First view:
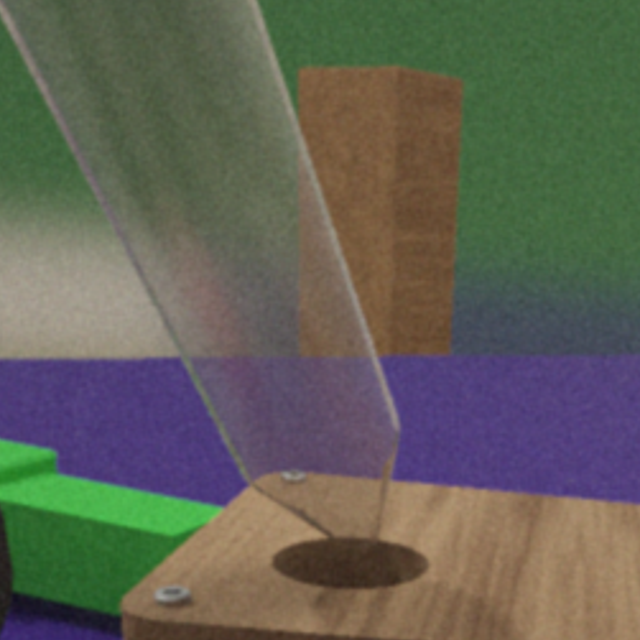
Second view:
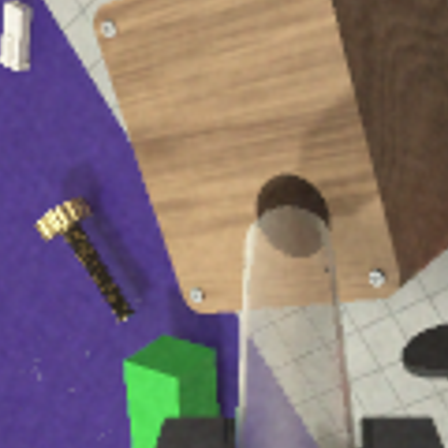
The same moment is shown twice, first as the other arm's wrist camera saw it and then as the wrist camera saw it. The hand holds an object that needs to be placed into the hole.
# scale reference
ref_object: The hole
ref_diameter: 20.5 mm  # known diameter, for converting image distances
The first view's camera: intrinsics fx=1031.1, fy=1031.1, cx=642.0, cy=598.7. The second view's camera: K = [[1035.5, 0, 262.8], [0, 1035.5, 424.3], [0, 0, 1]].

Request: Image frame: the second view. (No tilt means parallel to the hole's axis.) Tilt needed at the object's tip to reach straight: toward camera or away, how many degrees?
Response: Toward, 26°
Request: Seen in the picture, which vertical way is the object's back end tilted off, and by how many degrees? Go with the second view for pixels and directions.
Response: Down, 20°
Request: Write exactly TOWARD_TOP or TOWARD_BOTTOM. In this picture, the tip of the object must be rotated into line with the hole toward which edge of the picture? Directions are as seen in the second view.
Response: TOWARD_BOTTOM
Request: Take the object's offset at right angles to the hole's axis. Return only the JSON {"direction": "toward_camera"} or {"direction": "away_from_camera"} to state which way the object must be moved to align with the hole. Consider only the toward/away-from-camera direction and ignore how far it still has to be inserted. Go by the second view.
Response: {"direction": "away_from_camera"}
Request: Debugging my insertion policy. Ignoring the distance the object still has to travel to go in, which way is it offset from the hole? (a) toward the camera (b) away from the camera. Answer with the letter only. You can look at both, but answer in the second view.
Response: a
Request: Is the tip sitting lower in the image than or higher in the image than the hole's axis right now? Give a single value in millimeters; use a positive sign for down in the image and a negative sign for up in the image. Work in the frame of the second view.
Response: -0.8
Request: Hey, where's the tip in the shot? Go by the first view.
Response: [360, 538]
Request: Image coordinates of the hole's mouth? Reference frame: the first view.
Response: [352, 561]
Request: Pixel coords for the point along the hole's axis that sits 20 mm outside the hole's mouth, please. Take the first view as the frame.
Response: [354, 413]
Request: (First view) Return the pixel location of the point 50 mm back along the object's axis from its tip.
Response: [209, 184]
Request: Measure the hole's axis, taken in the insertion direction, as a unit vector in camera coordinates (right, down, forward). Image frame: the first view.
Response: [-0.11, 0.93, 0.36]
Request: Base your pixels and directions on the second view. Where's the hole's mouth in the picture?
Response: [292, 216]
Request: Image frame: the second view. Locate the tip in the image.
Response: [287, 215]
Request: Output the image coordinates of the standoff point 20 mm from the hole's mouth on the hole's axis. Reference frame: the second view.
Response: [245, 246]
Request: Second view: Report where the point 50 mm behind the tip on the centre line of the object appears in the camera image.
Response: [291, 322]
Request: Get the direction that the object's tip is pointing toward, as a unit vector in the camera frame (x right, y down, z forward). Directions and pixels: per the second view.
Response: [0.00, -0.57, 0.82]
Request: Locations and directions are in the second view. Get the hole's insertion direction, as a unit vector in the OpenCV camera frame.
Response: [0.54, -0.47, 0.70]
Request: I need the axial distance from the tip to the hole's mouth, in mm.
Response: 3.8 mm
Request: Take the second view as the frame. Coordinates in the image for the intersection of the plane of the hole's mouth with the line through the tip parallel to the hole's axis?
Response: [295, 210]
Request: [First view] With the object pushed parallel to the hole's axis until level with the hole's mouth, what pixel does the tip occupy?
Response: [360, 565]
